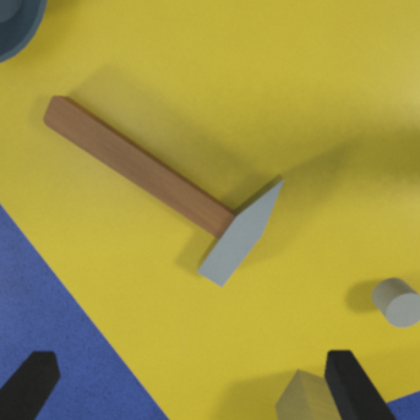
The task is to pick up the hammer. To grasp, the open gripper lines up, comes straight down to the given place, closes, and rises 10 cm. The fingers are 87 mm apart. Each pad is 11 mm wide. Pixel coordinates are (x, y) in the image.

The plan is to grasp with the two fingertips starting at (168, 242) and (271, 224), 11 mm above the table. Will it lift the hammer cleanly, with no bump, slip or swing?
Yes.
